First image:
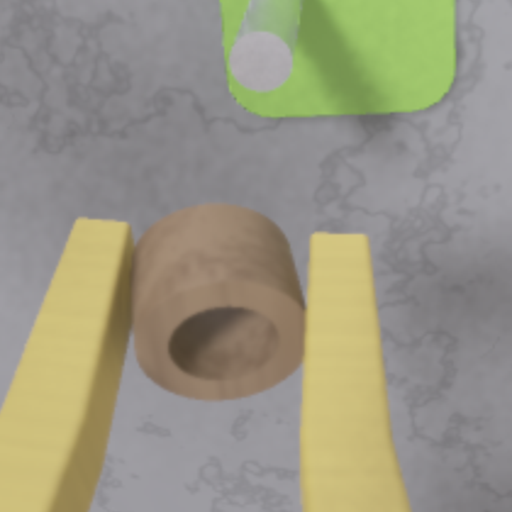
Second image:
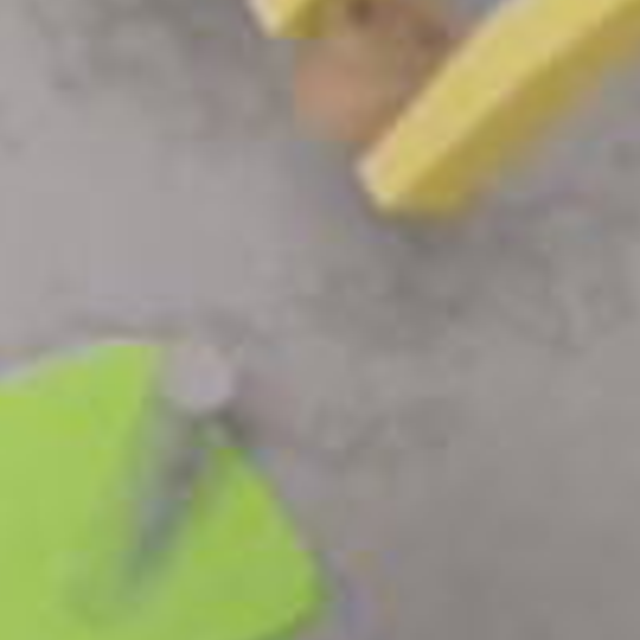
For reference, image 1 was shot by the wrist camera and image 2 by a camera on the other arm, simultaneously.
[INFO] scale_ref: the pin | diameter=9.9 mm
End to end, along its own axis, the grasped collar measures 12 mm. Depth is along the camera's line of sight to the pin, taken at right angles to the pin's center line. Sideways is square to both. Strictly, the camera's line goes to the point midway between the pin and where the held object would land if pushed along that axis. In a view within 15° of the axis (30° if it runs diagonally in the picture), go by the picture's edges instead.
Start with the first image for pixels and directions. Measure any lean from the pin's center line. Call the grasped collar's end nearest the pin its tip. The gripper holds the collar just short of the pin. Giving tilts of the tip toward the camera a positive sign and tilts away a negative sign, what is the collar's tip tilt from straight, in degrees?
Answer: +8°
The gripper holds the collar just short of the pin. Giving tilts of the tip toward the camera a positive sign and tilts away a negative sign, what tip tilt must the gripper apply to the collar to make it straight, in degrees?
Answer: -8°
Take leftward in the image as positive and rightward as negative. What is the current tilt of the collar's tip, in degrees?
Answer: 15°
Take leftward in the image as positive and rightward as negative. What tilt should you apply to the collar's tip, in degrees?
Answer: -15°
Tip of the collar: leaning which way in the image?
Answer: Left
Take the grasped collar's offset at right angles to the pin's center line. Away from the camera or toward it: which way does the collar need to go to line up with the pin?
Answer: toward
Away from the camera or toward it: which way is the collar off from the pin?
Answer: away
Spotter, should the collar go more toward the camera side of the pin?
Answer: Yes
